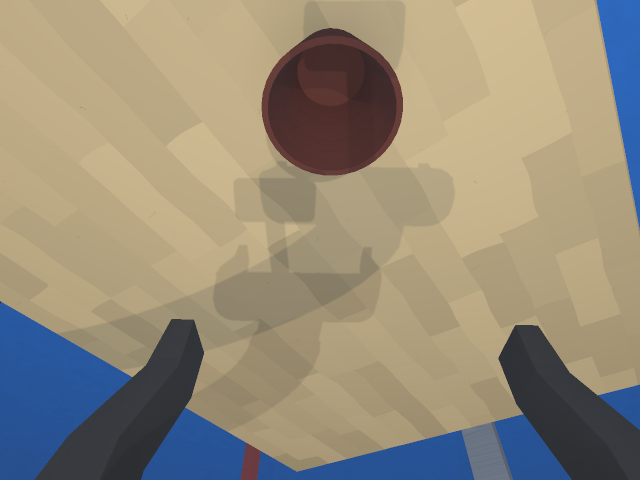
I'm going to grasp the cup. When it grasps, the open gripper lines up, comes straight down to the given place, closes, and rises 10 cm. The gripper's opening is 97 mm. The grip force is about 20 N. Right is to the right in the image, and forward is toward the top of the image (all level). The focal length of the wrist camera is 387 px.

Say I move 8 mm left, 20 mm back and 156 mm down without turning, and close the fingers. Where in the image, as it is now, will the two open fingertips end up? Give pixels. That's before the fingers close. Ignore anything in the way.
[253, 160] and [400, 162]

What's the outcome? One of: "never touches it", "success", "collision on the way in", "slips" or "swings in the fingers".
slips
